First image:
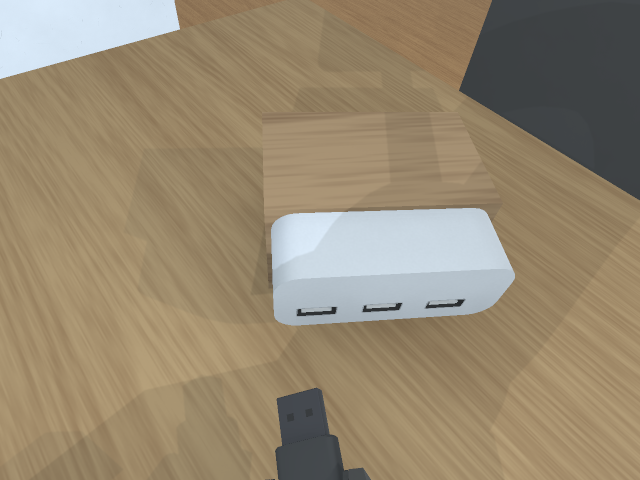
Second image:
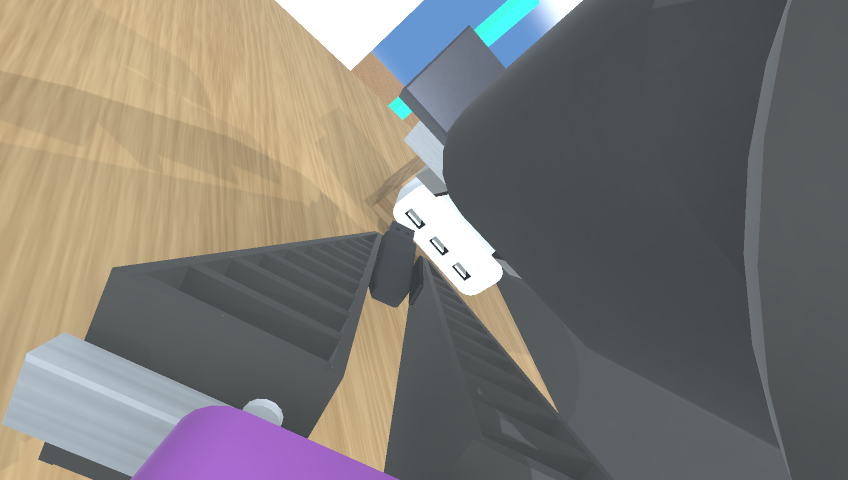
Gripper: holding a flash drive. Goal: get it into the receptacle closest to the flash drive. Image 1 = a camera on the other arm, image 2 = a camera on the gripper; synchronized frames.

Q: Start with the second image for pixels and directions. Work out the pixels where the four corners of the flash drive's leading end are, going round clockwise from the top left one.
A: (393, 219), (415, 230), (410, 237), (389, 226)
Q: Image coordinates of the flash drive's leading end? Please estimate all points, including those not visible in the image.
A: (402, 228)
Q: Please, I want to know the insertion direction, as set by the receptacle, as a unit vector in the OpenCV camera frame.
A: [0.07, -0.46, 0.89]
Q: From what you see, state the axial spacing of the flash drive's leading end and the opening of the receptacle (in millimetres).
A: 25 mm
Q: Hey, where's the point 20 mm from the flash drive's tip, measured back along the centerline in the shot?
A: (396, 252)
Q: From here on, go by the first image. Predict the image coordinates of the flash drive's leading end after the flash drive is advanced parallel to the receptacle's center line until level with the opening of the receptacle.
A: (293, 312)
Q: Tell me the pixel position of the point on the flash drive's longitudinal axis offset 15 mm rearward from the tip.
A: (308, 454)
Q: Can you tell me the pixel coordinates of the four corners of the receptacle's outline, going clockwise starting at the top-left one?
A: (297, 309), (336, 306), (335, 313), (297, 316)
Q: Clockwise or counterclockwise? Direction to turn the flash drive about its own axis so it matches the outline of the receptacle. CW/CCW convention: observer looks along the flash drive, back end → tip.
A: Clockwise
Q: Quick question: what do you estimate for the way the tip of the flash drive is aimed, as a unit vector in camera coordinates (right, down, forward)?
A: [-0.19, -0.83, 0.53]
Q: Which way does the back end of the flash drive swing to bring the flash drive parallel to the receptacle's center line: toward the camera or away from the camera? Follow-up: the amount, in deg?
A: Toward, 5.4°
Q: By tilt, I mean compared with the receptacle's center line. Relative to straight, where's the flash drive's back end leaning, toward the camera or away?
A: It's leaning away from the camera.
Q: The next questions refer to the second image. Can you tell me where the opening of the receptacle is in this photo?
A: (415, 218)
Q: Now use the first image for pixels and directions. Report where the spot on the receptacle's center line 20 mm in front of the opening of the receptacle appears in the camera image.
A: (323, 374)
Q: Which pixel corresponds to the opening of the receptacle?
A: (316, 311)
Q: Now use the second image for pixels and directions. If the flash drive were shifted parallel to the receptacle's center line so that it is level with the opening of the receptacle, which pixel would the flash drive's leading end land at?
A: (407, 208)
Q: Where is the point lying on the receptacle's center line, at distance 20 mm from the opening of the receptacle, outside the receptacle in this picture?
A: (411, 235)
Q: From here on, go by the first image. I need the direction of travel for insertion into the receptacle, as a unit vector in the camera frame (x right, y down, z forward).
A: [-0.10, -0.78, 0.61]
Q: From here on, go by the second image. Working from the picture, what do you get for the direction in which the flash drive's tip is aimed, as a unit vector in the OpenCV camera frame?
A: [0.08, -0.56, 0.82]
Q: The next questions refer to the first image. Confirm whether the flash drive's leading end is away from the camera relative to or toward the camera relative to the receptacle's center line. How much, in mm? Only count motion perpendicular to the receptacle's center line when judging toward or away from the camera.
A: Toward, 1 mm
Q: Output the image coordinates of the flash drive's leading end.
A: (299, 393)
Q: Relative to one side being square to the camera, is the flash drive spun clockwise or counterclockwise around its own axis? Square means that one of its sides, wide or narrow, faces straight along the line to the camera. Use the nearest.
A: Counterclockwise
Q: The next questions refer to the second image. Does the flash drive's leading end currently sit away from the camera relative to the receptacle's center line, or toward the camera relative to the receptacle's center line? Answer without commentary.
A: Toward
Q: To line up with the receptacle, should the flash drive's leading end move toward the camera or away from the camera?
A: Away
